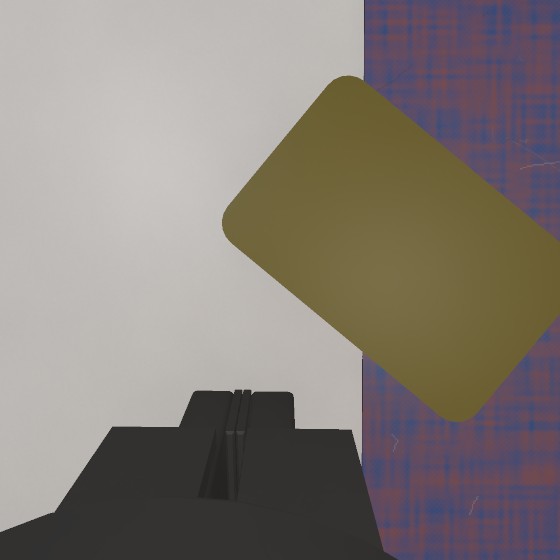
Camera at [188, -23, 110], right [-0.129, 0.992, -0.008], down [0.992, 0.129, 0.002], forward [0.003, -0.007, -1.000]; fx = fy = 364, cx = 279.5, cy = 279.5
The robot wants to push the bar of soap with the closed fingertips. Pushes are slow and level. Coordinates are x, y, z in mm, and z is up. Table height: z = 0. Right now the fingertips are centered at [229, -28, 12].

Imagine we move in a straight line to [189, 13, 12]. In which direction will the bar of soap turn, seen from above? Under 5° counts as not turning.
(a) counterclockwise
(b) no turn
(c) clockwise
a
